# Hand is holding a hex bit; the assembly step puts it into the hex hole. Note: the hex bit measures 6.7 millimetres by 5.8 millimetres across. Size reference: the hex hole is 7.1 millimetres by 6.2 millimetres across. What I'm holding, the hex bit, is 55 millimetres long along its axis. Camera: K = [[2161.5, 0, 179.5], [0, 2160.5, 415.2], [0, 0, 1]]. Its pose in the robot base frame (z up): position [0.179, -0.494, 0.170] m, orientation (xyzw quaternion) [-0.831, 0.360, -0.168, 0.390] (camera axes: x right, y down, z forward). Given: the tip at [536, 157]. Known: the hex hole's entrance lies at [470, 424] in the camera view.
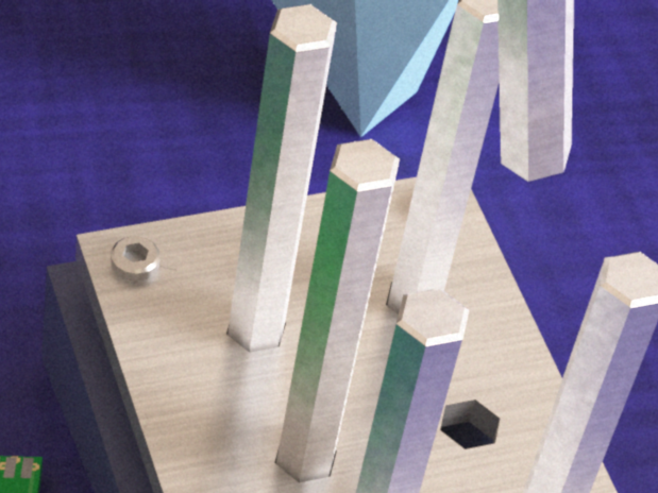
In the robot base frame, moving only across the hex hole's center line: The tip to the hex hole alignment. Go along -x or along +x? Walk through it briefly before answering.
Move right ≈ 1.3 mm, along [0.45, -0.88, -0.14]
Move to the far side ≈ 2.3 mm, along [0.89, 0.42, 0.21]
x: 1.3 × 0.45 + 2.3 × 0.89 = 2.6 mm
So: +x
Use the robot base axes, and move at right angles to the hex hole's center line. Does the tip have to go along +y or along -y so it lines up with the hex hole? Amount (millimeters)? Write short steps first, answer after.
Move right ≈ 1.3 mm, along [0.45, -0.88, -0.14]
Move to the far side ≈ 2.3 mm, along [0.89, 0.42, 0.21]
y: 1.3 × -0.88 + 2.3 × 0.42 = -0.2 mm
So: -y, 0.2 mm
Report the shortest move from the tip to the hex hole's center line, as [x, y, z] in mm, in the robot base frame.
[2.6, -0.2, 0.3]
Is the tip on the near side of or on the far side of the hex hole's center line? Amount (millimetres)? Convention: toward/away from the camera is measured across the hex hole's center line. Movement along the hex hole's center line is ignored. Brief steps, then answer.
Tip at [536, 157], hex hole at [470, 424]
Gap along the axis ≈ 44.6 mm
Pushed straight in, it lands at [453, 436]
Its miss has a component of 16.8 px to the near side
Scale that way ≈ 7.22 px/mm
Offset = 16.8 / 7.22 = 2.3 mm
So: Near side, 2.3 mm
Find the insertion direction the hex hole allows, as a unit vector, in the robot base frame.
[0.13, 0.22, -0.97]
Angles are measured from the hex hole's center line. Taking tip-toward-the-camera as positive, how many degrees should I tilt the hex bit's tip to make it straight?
5 degrees
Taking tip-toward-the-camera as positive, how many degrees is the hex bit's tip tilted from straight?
-5 degrees
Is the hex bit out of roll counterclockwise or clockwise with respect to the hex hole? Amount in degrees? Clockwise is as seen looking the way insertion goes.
Clockwise, 4°
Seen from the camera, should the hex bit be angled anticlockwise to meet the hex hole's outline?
Yes
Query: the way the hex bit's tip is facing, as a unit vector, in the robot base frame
[0.28, 0.08, -0.96]
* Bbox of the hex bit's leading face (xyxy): [506, 134, 565, 179]
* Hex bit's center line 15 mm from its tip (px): [535, 43]
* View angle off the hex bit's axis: 41°
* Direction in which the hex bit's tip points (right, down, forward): [0.14, 0.57, 0.81]
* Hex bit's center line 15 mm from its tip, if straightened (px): [570, 39]
